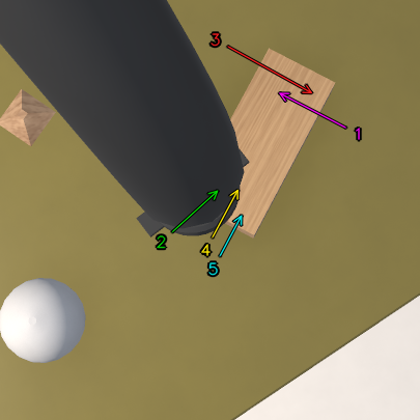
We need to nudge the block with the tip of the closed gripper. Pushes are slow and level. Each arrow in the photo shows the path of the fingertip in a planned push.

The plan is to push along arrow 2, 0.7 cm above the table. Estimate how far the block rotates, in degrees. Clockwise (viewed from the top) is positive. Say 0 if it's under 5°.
0
